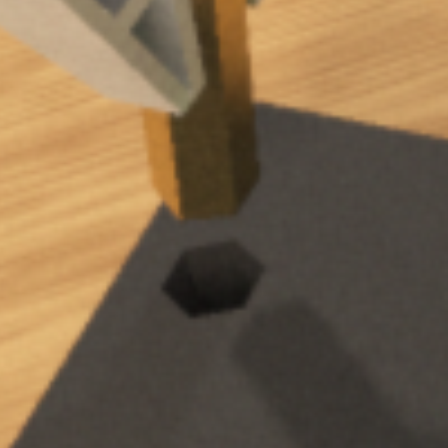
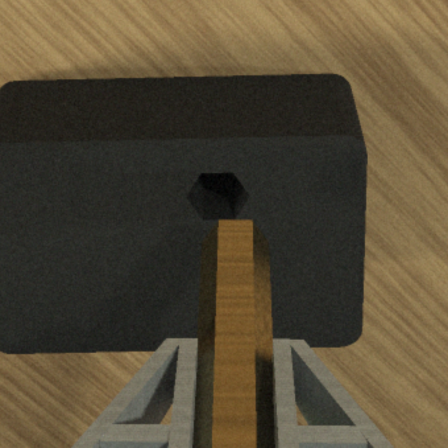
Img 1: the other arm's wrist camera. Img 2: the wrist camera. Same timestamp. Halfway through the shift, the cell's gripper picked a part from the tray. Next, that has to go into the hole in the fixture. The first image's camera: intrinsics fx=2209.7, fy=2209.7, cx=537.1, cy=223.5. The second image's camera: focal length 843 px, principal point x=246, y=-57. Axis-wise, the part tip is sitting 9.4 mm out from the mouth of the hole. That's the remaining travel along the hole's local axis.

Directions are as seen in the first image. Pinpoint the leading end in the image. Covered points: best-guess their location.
x=206, y=186
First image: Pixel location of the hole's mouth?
x=213, y=278
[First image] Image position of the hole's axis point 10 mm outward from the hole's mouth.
x=190, y=203
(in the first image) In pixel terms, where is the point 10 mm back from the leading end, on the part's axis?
x=198, y=110
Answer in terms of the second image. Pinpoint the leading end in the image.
x=235, y=238
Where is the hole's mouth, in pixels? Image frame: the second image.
x=217, y=196
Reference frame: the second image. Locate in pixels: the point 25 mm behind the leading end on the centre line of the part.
x=234, y=408
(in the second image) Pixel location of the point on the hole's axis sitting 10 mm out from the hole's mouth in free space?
x=215, y=240
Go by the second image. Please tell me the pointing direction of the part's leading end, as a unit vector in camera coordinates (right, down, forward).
[-0.01, -0.47, 0.89]
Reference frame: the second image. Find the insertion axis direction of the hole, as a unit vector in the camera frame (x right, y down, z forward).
[0.00, -0.33, 0.94]
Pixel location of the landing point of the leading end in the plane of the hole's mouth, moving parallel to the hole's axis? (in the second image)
x=235, y=197
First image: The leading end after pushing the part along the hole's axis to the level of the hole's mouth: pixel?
x=227, y=256
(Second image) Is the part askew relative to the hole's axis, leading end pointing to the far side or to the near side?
near side
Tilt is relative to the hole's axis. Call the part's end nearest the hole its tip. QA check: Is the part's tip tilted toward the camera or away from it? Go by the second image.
The tip is tilted 8° toward the camera.
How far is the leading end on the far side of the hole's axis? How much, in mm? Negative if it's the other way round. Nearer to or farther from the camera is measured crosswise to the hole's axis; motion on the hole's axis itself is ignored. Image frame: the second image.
0.0
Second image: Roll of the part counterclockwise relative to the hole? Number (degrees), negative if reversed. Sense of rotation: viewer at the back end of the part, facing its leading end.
-2
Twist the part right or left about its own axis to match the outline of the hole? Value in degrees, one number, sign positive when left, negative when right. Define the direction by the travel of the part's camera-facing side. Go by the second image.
+2
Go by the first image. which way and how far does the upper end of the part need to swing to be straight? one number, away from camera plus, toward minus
+5°
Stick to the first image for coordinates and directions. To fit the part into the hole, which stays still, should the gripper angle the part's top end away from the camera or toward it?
Angle the top end 5 degrees away from the camera.
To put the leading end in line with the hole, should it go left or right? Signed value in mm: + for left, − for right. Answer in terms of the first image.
+1.8
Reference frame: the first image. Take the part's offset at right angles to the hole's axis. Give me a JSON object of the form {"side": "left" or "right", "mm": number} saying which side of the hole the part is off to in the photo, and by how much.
{"side": "right", "mm": 1.8}
